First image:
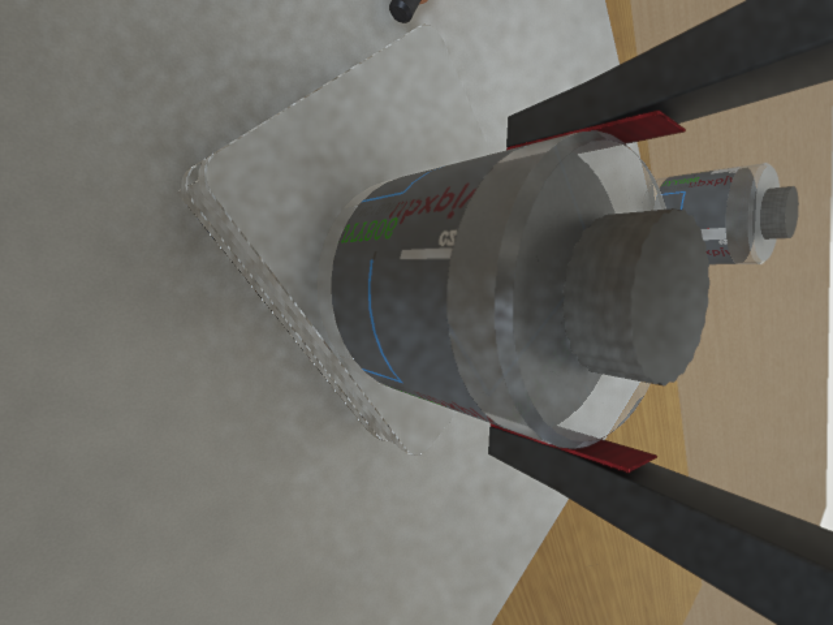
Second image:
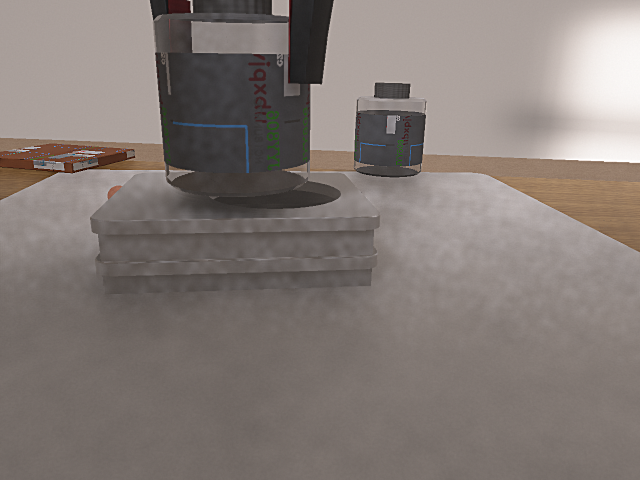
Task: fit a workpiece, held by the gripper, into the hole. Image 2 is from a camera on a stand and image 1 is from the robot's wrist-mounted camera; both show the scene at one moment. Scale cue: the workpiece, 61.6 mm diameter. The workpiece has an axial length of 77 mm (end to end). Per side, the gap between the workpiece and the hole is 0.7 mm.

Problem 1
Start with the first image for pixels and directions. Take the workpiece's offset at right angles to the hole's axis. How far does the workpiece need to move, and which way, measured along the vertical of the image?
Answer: 1.2 mm toward the bottom

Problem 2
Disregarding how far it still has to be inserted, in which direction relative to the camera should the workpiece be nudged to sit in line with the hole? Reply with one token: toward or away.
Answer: away

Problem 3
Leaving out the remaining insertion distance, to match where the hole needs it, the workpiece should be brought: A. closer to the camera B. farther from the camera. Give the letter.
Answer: B

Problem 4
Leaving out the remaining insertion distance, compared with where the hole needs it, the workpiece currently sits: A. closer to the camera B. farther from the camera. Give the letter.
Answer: A
